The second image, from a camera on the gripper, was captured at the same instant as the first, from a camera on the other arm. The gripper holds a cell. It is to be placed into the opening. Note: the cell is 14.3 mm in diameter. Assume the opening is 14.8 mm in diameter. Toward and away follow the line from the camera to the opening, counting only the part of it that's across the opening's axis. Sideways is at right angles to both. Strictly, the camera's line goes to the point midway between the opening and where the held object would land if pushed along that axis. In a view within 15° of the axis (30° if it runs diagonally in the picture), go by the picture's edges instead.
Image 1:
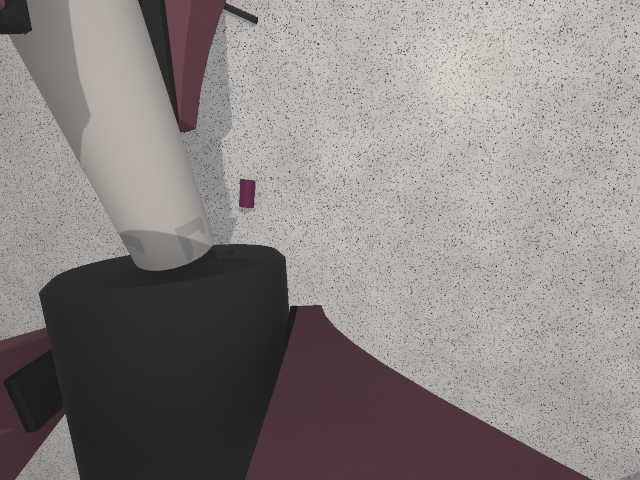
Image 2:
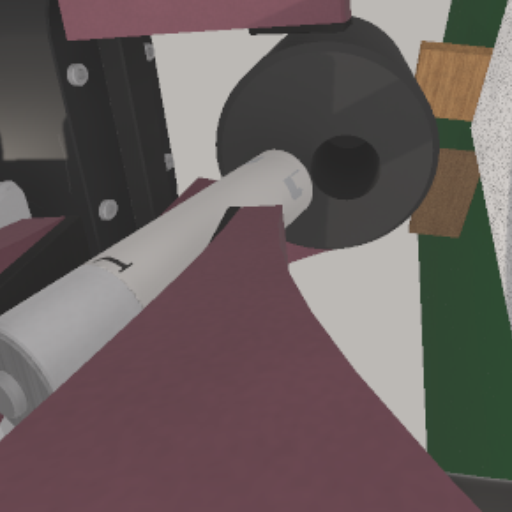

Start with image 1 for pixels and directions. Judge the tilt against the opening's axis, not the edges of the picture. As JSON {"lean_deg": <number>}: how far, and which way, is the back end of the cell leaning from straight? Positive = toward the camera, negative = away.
{"lean_deg": 22}
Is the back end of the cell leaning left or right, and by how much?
Left, 11°
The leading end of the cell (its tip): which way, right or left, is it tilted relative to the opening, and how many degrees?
Right, 11°
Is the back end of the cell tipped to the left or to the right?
left
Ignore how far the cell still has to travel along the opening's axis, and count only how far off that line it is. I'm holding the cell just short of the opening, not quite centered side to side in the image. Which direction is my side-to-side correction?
Rightward.
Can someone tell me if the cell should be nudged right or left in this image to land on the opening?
It should be nudged right.
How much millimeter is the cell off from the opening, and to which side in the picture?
5 mm to the left
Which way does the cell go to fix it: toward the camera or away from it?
Away from the camera, 12 mm.
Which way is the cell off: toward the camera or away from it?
Toward the camera, 12 mm.
